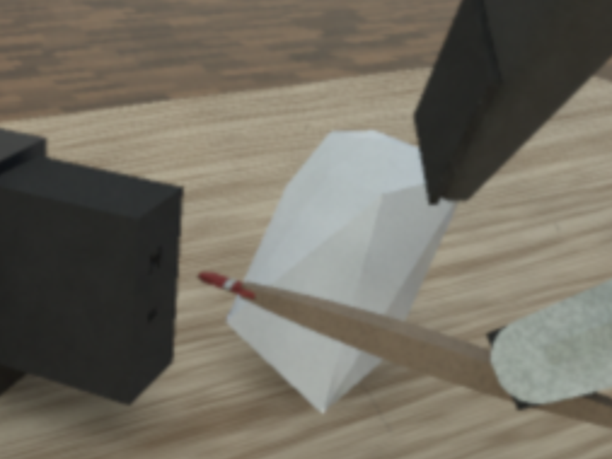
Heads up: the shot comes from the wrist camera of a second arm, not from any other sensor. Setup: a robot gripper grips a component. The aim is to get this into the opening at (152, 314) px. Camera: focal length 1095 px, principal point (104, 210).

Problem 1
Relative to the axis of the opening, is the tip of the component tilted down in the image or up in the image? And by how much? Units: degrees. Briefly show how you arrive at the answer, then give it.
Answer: Tip at (199, 274)
50 mm back along its center line: (473, 366)
If it were straight, that would be at (479, 346)
The difference has a component of 21.7 px down in the image
At about 6.12 px/mm, that's 21.7 / 6.12 = 3.5 mm
Its tail end leans asin(3.5 / 50) = 4° that way, so its tip points up in the image
Final answer: Up, 4°

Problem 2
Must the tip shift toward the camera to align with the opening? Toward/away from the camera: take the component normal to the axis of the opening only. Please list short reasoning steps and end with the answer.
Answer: Tip at (199, 274), opening at (152, 314)
Gap along the axis ≈ 5.5 mm
Pushed straight in, it lands at (173, 267)
Its miss has a component of 8.1 px away from the camera
Scale that way ≈ 2.06 px/mm
Offset = 8.1 / 2.06 = 3.9 mm
Final answer: Yes
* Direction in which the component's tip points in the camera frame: [-0.85, -0.28, 0.44]
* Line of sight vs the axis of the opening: 68°
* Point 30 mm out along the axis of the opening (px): (309, 358)
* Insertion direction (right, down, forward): [-0.87, -0.21, 0.44]
